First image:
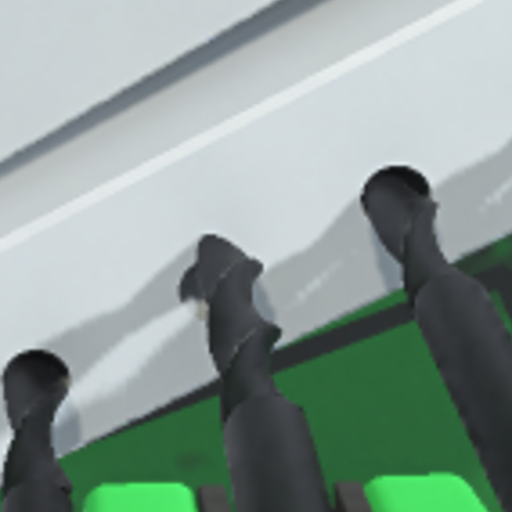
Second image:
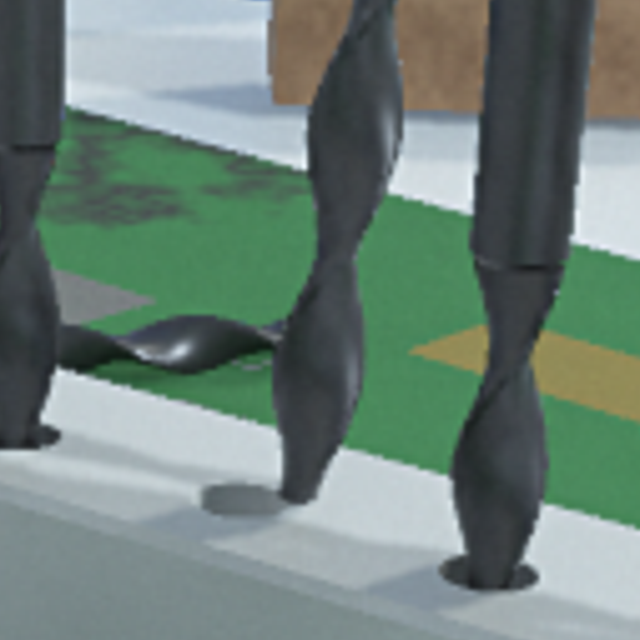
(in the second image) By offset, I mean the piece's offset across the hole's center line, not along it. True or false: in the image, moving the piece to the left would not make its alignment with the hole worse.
True
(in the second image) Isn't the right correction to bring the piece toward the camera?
Yes
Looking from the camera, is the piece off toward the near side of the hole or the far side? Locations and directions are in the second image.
Far side
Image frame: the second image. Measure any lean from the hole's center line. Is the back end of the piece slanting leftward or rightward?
It slants rightward.
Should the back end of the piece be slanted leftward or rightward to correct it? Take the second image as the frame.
It should be slanted leftward.
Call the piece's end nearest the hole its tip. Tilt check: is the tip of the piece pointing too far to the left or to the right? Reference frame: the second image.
left
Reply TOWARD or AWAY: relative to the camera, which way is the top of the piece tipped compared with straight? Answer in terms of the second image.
AWAY
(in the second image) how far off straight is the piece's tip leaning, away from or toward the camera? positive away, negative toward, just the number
-5.5°
